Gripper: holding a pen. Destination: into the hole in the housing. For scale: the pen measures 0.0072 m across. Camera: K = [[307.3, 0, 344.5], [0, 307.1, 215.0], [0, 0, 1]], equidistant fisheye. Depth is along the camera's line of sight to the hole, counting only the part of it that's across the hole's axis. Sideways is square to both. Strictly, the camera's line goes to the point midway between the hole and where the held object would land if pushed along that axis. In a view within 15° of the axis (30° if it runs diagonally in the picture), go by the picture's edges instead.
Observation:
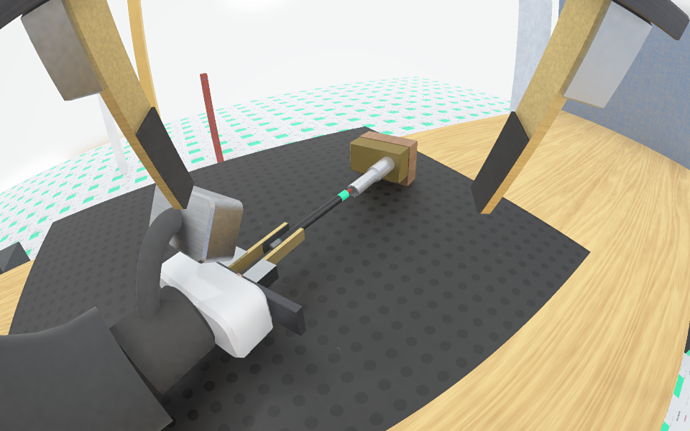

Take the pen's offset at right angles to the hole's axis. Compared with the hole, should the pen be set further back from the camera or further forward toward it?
Further back
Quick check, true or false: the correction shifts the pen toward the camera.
False
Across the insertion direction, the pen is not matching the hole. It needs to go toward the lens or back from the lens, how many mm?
Back from the lens, 3 mm.
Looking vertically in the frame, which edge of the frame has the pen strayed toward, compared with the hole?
The top edge
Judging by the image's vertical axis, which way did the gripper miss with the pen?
Up
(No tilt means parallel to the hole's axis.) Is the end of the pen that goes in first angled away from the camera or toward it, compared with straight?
toward
